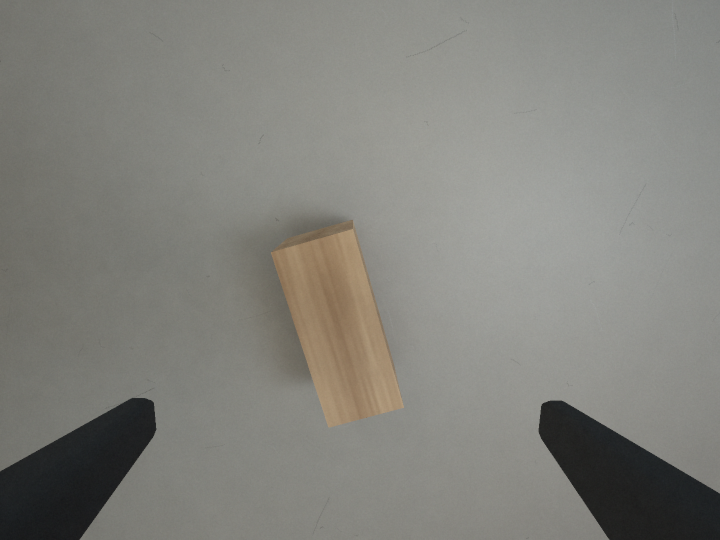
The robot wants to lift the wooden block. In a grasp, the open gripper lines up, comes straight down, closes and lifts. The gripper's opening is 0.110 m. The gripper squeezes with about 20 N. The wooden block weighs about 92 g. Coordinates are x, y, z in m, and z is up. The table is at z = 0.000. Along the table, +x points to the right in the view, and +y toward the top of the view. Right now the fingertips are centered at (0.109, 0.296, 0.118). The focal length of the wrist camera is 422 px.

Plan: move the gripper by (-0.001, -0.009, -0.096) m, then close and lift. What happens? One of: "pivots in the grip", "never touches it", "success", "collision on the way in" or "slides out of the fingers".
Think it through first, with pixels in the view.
Open fingertips: (240, 329) and (454, 331)
Their height above the table: 0.022 m
Way in: clear.
The fingers overlap it by 0.026 m from their tips.
Width at the pads: 0.041 m
Once gripped, the pads press on it about 15° from head-on.
Weight: about 92 g
Center of mass: (341, 316), 0.009 m horizontally from the middle of where it's gripped
The pads can hold that.
Answer: success

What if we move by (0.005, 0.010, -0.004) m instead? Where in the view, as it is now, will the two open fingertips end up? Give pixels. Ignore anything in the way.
(175, 375) and (552, 378)

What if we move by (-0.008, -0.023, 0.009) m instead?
(117, 513) and (518, 513)

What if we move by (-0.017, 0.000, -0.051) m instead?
(169, 348) and (443, 350)

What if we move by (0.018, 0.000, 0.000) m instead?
(219, 415) and (601, 417)

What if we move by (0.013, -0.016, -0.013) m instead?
(217, 438) and (556, 439)

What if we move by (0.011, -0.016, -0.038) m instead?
(234, 399) and (522, 401)

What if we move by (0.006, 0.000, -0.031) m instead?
(211, 368) and (518, 371)

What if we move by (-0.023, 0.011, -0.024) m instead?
(114, 349) and (443, 352)
